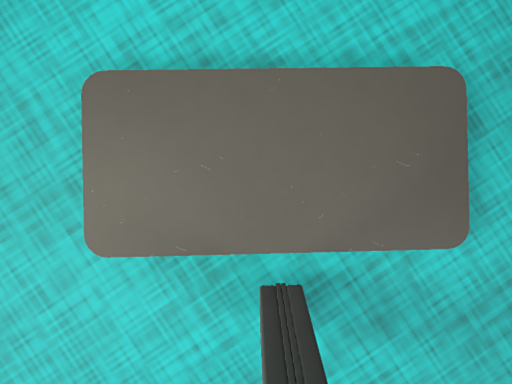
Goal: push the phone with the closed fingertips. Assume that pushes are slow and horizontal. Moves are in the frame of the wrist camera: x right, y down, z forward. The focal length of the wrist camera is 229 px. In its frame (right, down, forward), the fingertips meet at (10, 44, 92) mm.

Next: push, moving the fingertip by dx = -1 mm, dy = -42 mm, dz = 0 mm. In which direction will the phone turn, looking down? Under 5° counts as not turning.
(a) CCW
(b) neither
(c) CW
b
